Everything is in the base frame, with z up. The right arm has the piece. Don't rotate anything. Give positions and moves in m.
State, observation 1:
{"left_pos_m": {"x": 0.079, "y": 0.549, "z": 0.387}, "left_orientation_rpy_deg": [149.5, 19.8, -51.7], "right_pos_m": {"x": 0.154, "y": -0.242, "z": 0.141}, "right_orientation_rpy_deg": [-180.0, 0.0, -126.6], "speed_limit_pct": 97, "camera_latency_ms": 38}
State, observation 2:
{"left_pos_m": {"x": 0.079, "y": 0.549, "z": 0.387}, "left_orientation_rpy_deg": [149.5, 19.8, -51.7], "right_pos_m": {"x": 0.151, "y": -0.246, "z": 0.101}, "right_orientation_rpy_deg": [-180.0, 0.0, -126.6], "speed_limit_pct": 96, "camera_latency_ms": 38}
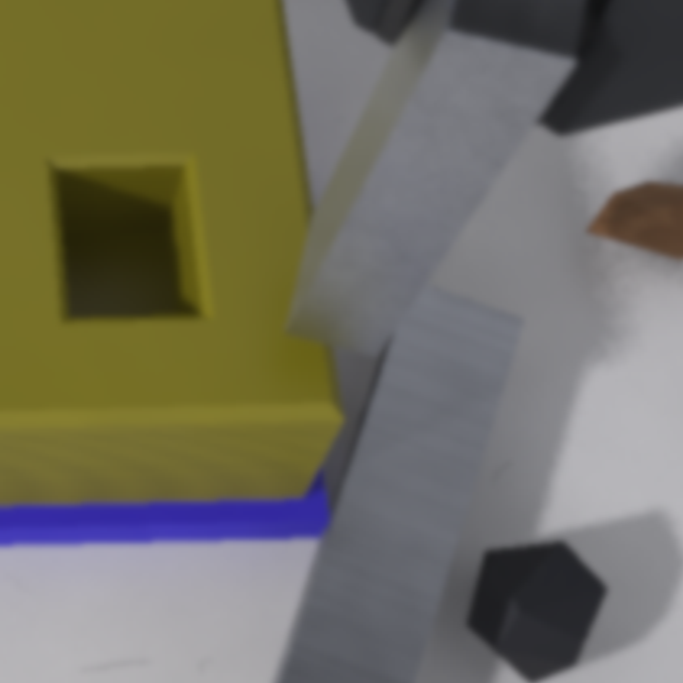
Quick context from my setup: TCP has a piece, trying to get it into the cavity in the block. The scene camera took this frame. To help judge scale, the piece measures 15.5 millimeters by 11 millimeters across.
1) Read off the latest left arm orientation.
[149.5, 19.8, -51.7]

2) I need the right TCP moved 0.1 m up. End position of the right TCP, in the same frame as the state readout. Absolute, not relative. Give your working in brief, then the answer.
Now at {"x": 0.151, "y": -0.246, "z": 0.101}
Move by {"x": 0.000, "y": 0.000, "z": 0.100}
x: 0.151 + 0.000 = 0.151
y: -0.246 + 0.000 = -0.246
z: 0.101 + 0.100 = 0.201
Final answer: {"x": 0.151, "y": -0.246, "z": 0.201}
